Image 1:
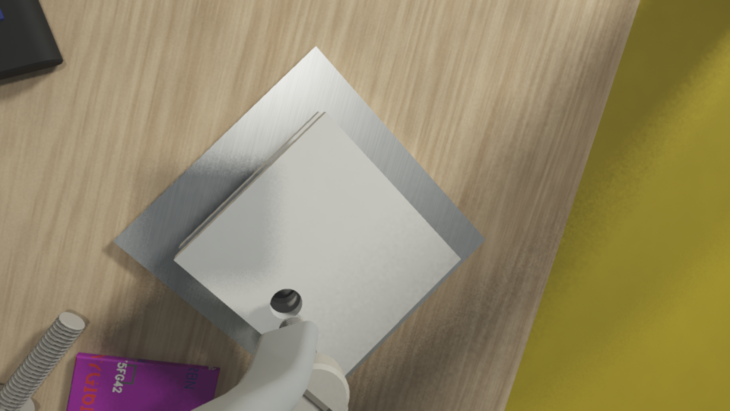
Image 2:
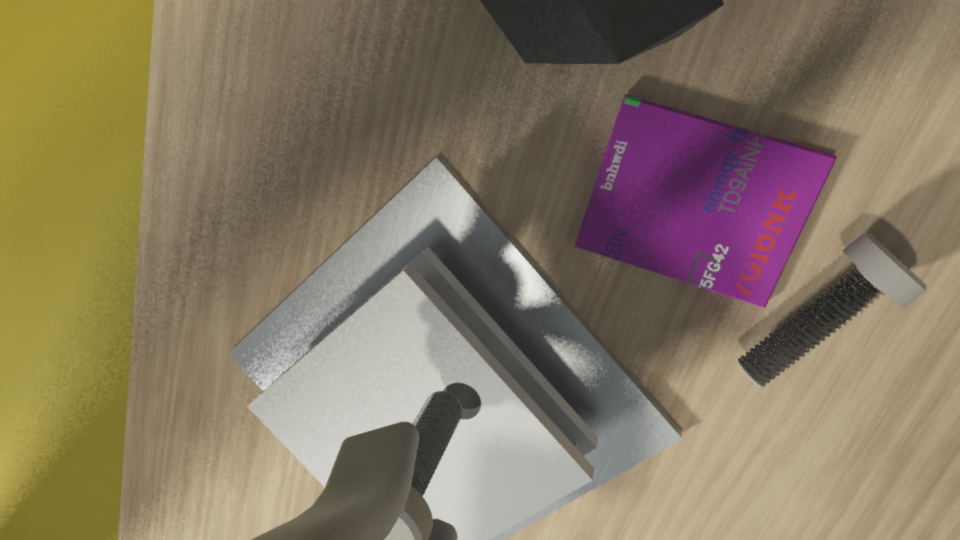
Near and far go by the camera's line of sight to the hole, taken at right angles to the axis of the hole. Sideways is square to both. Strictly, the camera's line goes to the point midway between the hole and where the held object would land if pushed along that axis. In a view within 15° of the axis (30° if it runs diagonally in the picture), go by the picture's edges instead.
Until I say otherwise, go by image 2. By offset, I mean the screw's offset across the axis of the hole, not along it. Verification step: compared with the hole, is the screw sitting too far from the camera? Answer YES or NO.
NO
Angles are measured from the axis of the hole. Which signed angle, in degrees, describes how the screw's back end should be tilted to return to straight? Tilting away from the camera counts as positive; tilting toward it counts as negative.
-2°
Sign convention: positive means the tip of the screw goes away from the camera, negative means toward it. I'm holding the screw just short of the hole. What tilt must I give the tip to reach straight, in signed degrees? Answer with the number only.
2
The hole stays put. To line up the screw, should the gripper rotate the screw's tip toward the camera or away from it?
Rotate the tip 2° away from the camera.
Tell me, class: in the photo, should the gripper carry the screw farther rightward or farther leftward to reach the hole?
It should carry it farther rightward.
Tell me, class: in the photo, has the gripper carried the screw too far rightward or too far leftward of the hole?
It has carried it too far leftward.
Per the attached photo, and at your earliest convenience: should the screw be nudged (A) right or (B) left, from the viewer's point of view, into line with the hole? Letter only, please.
A
